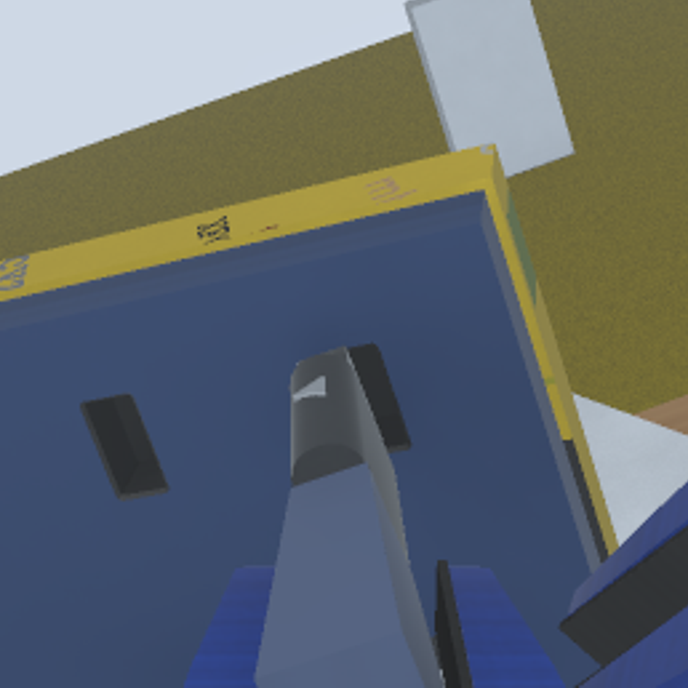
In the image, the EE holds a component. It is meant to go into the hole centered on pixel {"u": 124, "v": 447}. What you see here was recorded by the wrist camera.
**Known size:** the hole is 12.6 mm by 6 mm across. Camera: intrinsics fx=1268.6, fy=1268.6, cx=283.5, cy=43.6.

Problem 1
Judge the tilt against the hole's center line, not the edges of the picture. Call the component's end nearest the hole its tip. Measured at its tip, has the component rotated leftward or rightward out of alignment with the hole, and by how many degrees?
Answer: Leftward, 9°
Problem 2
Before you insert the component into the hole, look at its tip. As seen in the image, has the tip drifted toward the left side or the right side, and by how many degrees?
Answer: The left side, 9 degrees
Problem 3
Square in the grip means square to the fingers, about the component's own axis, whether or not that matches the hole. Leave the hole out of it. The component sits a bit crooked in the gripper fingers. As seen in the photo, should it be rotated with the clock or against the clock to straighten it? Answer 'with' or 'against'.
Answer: with
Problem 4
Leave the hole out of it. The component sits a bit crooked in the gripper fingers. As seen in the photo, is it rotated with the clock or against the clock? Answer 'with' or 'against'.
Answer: against
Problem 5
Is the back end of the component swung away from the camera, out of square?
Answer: No
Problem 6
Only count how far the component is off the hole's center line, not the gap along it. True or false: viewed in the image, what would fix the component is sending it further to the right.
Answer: False
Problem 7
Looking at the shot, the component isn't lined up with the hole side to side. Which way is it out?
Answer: Right
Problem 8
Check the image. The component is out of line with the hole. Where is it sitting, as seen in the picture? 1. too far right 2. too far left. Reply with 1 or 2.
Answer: 1
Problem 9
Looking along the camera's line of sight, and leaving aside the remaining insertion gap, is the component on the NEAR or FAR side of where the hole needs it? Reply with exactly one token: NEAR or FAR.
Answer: NEAR
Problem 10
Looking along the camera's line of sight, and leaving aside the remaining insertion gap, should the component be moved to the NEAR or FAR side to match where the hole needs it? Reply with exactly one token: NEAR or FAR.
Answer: FAR
